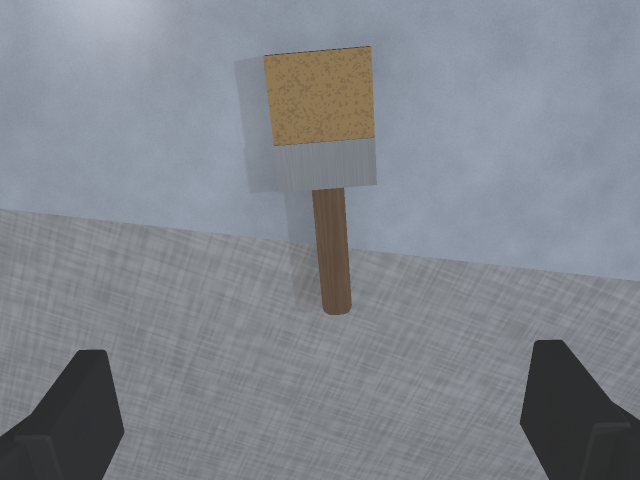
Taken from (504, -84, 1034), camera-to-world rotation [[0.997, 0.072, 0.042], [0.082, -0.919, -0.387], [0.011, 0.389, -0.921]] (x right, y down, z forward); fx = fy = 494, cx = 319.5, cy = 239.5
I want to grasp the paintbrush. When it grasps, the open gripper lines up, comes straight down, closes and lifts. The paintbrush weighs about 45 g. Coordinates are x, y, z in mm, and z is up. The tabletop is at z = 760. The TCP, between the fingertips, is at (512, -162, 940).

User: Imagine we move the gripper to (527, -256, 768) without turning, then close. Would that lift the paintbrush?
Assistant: No.

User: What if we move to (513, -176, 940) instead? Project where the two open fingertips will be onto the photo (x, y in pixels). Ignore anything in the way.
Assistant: (126, 436) and (517, 428)

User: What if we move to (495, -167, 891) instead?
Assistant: (123, 301) and (415, 295)

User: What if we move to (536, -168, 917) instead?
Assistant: (235, 360) and (573, 353)

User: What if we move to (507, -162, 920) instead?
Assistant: (126, 342) and (480, 334)

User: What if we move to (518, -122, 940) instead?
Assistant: (131, 240) and (600, 230)

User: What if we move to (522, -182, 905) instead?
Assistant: (196, 372) and (500, 365)
